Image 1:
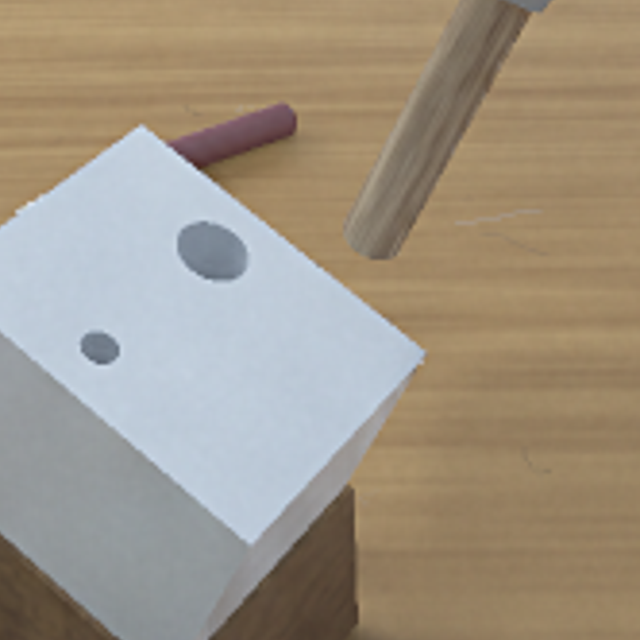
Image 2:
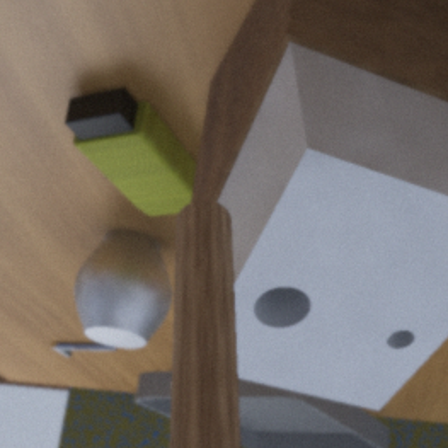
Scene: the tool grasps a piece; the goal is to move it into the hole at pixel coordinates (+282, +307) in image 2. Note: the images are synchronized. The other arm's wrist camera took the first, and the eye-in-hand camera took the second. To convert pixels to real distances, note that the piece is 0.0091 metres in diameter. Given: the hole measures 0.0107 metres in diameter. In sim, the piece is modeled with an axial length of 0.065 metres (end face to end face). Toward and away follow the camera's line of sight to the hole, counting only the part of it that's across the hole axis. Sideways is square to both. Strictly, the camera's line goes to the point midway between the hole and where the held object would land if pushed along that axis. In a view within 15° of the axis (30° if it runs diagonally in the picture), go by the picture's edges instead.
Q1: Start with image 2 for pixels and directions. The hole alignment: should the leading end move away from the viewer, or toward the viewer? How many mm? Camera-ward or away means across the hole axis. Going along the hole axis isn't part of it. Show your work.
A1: Image 2: leading end at (203, 218), hole at (282, 307)
Image 1: leading end at (368, 241), hole at (212, 251)
Let g be the gap along the axis, d the offset away from image 2's camera, and s the offset to the right in image 2
s ≈ -12.6 mm
In image 2 it looks -15.9 mm out along the axis: 0.71 g + 0.71 d + 0.05 s = -15.9
In image 1 it looks 19.8 mm across the axis (right is positive): -0.99 d + 0.15 s = 19.8
Solving: g = 0.4 mm, d = -21.9 mm
Final answer: 21.9 mm away
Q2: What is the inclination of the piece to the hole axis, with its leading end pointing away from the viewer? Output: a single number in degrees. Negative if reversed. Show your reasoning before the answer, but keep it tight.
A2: Leading end at (203, 218)
30 mm back along its center line: (204, 357)
If it were straight, that would be at (206, 356)
The difference has a component of 1.7 px away from the viewer
At about 4.8 px/mm, that's 1.7 / 4.8 = 0.4 mm
Its tail end leans asin(0.4 / 30) = 1° that way, so its leading end points toward the viewer
Final answer: -1
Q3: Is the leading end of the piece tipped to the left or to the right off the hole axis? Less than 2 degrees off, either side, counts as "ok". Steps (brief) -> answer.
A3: Leading end at (203, 218)
30 mm back along its center line: (204, 357)
If it were straight, that would be at (206, 356)
The difference has a component of 1.5 px to the left
At about 7.15 px/mm, that's 1.5 / 7.15 = 0.2 mm
Its tail end leans asin(0.2 / 30) = 0° that way
Final answer: ok
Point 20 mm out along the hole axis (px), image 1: (260, 153)
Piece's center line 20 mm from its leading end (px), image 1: (419, 147)
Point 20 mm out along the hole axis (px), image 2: (290, 391)
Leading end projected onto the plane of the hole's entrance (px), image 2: (203, 217)
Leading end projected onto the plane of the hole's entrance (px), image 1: (368, 242)
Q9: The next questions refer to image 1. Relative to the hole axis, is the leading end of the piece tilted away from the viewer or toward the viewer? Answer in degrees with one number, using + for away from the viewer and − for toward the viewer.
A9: 0
